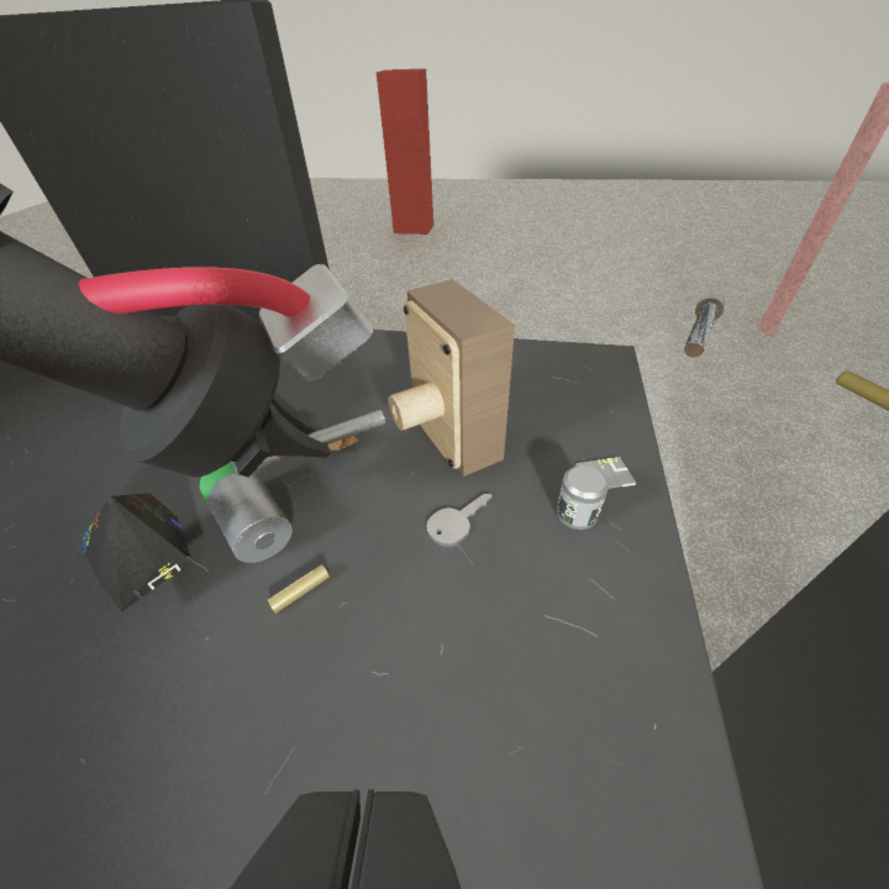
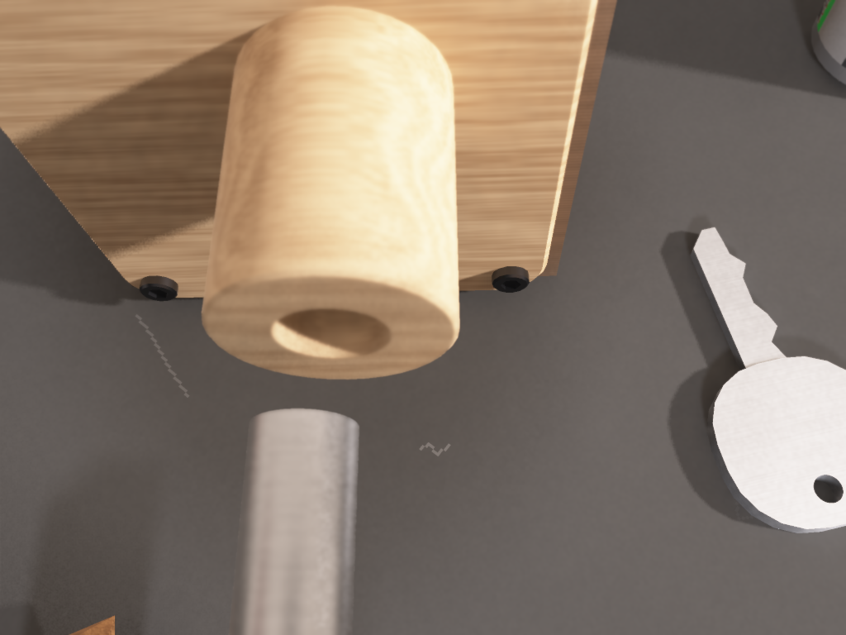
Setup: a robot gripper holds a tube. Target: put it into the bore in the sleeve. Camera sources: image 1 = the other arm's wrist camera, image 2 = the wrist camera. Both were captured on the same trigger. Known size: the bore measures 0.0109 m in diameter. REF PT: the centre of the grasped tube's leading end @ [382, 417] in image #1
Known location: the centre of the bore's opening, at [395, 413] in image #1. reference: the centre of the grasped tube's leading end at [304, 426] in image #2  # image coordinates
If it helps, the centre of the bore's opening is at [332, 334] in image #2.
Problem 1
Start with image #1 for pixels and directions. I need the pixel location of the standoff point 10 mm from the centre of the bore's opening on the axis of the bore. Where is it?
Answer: [380, 418]
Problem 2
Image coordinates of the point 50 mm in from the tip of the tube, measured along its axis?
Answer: [303, 444]
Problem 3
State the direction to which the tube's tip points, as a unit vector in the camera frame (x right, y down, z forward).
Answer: [0.88, -0.34, 0.32]
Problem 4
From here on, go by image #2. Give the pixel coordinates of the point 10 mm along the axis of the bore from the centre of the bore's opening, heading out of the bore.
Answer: [326, 441]
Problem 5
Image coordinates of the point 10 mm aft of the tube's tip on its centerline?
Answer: [297, 543]
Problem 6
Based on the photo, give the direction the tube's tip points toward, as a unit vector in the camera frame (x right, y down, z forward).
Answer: [0.00, -0.90, 0.43]
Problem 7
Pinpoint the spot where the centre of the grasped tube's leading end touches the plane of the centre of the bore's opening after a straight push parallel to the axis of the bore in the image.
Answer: [310, 341]
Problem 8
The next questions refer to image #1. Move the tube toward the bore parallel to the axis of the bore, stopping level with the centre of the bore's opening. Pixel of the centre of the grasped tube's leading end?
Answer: [394, 412]
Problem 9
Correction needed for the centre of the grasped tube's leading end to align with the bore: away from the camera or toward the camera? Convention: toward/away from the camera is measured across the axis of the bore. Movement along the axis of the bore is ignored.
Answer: toward
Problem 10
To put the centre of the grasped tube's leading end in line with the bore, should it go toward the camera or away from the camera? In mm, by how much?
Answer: toward, 3 mm
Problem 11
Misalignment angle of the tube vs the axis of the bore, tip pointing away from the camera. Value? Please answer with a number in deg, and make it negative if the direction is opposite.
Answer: 0
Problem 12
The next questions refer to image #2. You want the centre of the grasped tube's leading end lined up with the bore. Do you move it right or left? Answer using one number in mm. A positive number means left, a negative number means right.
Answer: -2
